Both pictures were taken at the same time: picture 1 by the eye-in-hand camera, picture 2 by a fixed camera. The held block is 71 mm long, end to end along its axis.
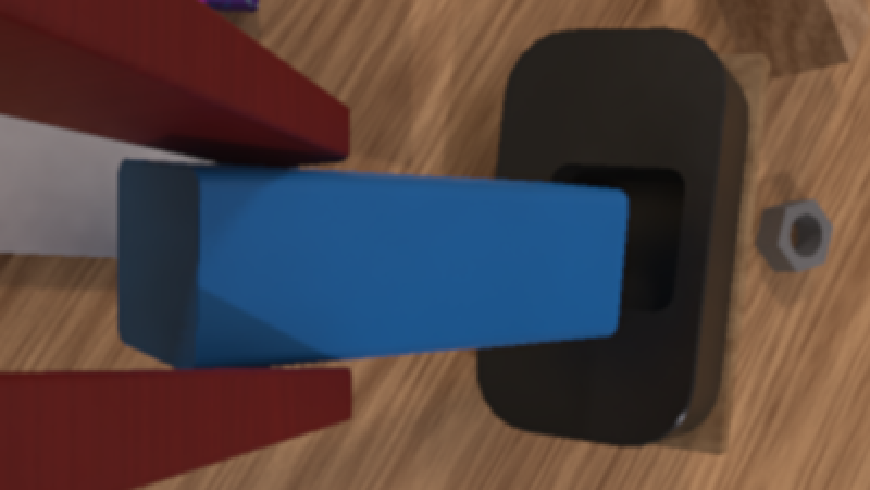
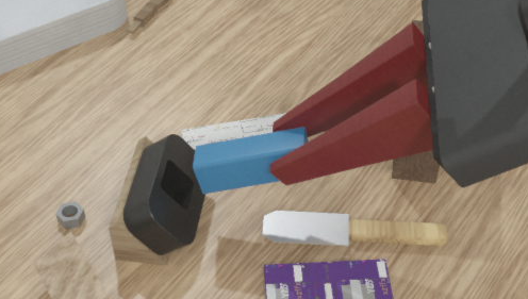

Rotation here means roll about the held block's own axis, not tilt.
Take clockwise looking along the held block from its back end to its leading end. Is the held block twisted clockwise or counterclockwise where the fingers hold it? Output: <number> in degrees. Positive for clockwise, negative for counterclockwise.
12
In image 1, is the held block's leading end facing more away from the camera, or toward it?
away
